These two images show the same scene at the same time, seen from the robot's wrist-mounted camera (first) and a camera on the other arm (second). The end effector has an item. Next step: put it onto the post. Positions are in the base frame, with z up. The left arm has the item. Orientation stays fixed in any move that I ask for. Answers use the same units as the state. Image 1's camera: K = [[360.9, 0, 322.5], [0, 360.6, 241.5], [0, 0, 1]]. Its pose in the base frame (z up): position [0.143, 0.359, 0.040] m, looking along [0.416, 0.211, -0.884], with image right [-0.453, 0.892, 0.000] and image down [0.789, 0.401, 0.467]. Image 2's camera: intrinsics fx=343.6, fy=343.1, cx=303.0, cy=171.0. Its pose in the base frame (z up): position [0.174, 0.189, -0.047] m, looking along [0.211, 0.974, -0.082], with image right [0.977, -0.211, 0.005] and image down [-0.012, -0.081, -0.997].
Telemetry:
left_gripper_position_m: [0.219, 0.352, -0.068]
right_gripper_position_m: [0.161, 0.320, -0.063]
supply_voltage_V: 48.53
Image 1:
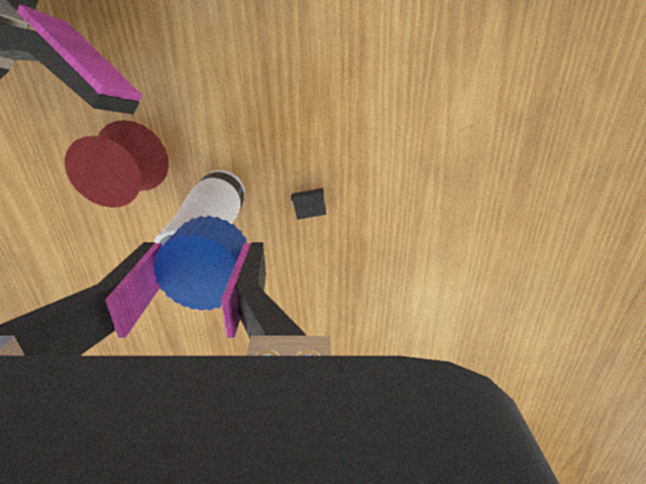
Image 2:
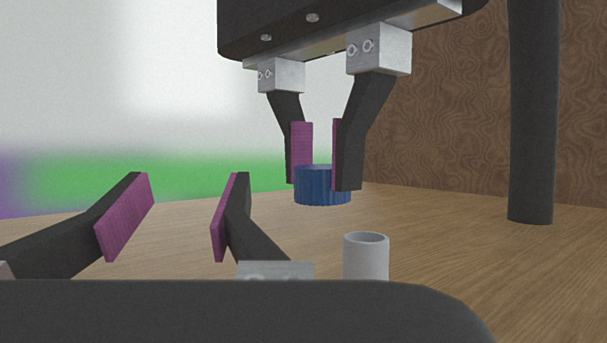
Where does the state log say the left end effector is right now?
[0.219, 0.352, -0.068]
